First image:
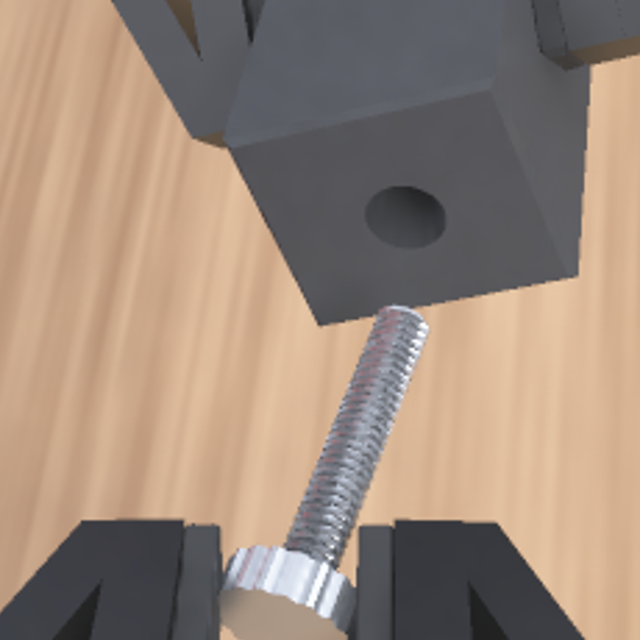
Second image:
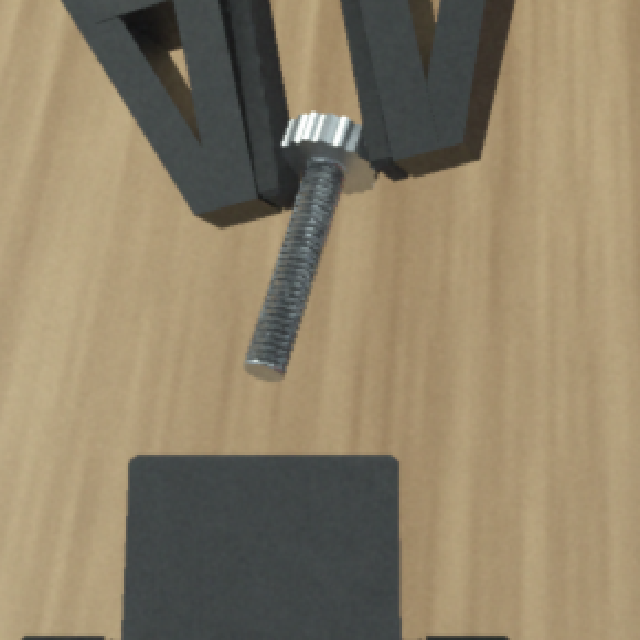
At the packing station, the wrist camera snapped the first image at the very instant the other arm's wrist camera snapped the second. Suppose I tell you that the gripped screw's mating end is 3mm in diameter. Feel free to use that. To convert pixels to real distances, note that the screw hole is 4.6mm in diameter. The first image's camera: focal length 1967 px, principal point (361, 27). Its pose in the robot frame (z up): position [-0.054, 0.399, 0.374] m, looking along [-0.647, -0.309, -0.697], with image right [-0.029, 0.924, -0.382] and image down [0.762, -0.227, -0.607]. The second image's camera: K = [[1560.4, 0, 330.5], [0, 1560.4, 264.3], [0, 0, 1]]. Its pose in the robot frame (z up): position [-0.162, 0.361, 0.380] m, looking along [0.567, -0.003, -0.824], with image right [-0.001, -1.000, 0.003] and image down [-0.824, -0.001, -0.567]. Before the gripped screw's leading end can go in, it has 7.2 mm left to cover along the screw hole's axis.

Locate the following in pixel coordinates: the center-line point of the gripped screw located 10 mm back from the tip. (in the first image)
(341, 480)

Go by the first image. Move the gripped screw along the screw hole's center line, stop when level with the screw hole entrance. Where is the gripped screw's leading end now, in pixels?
(419, 232)

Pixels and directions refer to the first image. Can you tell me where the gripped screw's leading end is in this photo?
(404, 321)

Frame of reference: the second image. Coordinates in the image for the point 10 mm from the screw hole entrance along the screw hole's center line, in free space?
(268, 327)

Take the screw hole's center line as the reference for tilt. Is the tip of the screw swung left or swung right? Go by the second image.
It's swung left.

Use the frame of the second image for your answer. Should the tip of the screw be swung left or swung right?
It should be swung right.

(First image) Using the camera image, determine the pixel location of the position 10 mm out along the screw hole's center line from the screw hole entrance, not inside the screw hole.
(383, 343)

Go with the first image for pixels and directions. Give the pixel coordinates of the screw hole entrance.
(405, 217)

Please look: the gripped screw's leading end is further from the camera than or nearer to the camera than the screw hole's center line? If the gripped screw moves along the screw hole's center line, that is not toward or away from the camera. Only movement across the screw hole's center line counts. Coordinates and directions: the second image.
further

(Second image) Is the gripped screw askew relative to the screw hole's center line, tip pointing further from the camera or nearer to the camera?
nearer

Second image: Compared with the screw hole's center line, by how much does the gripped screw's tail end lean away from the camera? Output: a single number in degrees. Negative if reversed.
6

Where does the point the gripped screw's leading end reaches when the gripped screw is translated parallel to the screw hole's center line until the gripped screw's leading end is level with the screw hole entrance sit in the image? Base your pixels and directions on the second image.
(261, 481)

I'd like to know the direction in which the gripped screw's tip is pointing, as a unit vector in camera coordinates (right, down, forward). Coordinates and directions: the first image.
[0.33, -0.70, 0.64]

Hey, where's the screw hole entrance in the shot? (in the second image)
(266, 478)

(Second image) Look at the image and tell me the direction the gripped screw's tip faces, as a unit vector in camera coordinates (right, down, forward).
[-0.26, 0.87, -0.42]

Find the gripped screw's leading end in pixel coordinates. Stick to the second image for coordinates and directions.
(263, 372)

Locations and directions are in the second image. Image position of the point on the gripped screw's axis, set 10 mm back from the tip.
(304, 241)

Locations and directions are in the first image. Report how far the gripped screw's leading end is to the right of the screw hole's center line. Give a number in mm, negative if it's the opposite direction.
0.9

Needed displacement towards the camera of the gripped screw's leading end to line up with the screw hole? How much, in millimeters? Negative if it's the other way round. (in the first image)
0.9

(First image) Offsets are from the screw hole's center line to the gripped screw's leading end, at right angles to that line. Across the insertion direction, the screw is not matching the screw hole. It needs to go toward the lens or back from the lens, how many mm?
Toward the lens, 0.9 mm.
